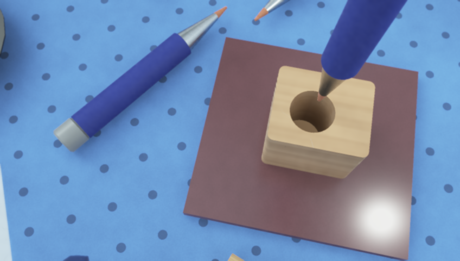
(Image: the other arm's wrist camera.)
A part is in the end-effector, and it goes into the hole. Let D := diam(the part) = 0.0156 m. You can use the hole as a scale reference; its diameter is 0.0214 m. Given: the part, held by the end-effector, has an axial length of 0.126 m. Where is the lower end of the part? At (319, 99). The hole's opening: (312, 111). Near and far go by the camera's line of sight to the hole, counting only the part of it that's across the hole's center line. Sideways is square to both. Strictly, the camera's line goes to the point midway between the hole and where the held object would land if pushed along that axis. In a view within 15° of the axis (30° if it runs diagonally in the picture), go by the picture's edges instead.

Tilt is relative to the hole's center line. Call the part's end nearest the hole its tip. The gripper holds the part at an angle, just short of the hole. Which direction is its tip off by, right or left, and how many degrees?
Left, 2 degrees
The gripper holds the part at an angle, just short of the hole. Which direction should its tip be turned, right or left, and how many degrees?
Right, 2 degrees
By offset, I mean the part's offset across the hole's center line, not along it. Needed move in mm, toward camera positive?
6.7 mm
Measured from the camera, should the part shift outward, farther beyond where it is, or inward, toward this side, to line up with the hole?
Inward
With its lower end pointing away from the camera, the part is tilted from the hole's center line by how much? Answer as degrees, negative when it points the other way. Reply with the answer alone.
1
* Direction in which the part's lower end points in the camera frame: [-0.03, 0.33, 0.94]
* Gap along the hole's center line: 0.2 mm
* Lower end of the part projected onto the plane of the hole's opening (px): (319, 100)
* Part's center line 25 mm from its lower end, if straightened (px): (331, 74)
